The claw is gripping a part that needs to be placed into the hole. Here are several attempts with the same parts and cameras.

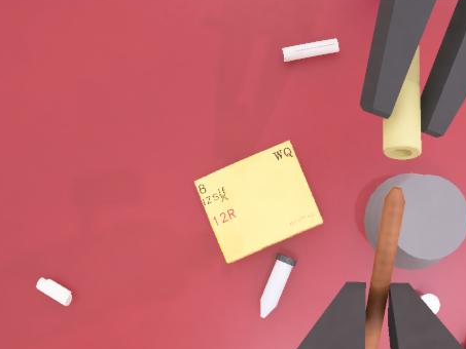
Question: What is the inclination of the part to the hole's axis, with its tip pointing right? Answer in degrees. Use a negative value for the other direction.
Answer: 9
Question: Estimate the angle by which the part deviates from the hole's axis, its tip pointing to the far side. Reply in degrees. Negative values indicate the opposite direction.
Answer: -31
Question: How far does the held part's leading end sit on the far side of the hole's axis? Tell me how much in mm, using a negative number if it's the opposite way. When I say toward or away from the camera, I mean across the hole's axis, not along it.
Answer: -8.5
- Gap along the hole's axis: 15.6 mm

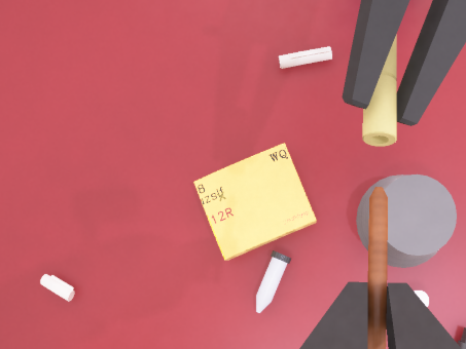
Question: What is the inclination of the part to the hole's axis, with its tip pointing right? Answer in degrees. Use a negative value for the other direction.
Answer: 0
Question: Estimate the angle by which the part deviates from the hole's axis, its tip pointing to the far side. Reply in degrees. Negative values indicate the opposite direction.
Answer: 0
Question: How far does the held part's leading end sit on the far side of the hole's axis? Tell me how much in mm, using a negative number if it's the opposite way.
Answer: 0.0
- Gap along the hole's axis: 19.9 mm

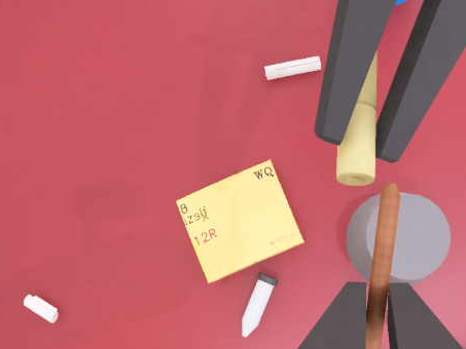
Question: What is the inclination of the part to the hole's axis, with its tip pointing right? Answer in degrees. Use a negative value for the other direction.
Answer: 6
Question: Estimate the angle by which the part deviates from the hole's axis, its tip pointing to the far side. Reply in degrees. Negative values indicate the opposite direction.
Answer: -20
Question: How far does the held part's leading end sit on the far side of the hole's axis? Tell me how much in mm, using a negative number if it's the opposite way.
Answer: 0.7
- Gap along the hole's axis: 0.7 mm

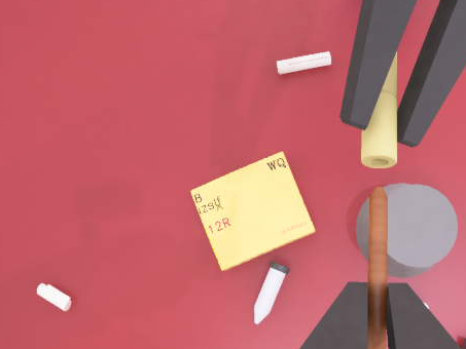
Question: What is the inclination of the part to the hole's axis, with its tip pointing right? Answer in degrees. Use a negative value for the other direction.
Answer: 0
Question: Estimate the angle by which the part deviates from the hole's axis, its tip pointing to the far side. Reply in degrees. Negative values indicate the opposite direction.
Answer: 0
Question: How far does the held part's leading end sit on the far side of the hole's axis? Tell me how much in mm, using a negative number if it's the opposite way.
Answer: 4.5
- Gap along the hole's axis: 8.4 mm
